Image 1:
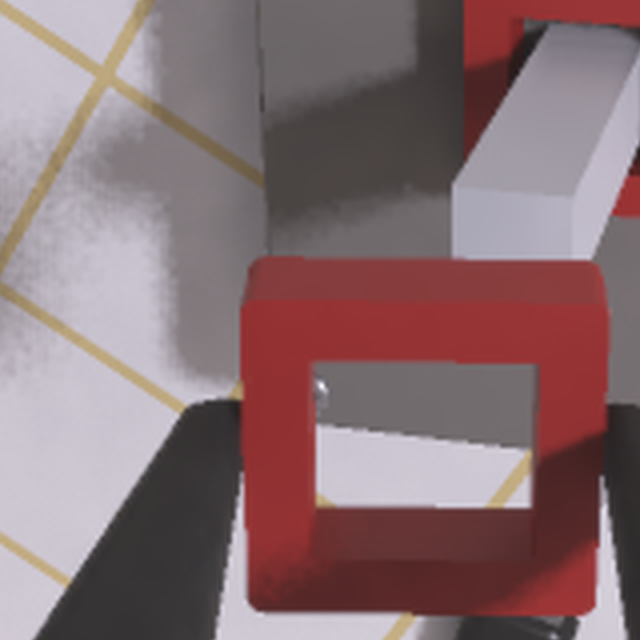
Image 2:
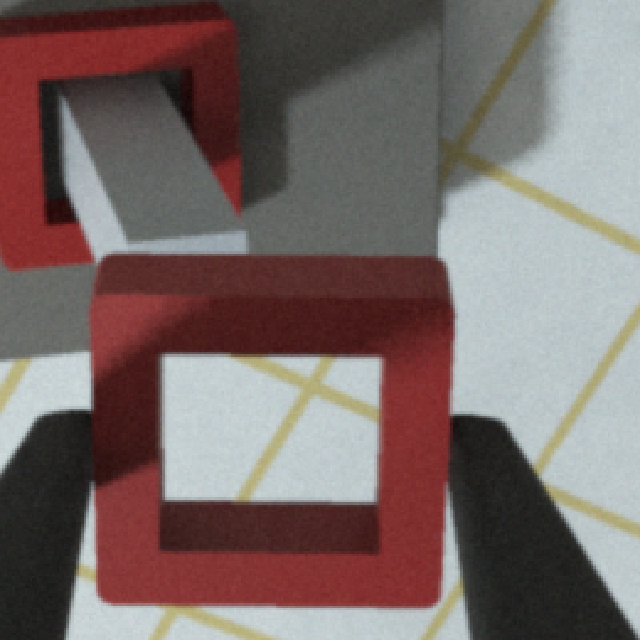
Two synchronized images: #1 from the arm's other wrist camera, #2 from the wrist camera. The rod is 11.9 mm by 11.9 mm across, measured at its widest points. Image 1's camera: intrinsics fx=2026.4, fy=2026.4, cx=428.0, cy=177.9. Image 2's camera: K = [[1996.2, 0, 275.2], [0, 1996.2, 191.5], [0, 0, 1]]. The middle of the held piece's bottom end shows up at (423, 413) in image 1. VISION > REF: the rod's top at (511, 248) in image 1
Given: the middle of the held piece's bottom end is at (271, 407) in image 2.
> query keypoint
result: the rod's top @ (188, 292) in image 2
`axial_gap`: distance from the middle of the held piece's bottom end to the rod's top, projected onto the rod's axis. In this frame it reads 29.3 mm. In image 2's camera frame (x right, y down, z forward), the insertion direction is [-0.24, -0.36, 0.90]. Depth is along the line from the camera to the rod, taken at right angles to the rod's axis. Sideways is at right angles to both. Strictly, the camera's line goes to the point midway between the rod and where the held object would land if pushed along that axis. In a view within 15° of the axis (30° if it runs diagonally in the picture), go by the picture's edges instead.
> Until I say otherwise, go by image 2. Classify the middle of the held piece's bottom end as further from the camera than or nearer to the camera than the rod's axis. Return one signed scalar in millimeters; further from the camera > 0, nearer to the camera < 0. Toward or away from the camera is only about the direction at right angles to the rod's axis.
-1.5
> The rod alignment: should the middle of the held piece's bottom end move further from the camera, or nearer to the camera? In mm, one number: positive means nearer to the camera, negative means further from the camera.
-1.5
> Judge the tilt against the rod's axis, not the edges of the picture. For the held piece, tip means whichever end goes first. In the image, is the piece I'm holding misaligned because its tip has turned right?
Yes
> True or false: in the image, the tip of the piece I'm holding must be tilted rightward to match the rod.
False
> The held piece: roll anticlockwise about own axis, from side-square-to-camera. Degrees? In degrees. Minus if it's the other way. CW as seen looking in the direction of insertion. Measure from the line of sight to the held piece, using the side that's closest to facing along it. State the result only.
0
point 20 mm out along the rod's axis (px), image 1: (464, 341)
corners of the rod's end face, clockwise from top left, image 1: (451, 186), (573, 197), (570, 309), (452, 297)
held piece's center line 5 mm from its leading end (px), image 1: (423, 443)
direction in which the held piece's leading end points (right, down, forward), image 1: [0.00, -0.38, 0.92]
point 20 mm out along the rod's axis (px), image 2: (232, 383)
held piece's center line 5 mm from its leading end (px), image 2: (270, 436)
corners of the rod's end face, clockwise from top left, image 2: (127, 243), (246, 231), (248, 339), (131, 352)
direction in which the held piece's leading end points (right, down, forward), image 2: [0.00, -0.38, 0.92]
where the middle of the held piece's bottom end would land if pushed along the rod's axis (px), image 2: (201, 270)
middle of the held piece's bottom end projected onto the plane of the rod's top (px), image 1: (497, 267)
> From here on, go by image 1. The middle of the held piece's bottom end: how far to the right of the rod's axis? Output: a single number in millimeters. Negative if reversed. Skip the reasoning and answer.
-0.4
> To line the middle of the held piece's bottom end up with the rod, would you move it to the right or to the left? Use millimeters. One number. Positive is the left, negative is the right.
-0.4
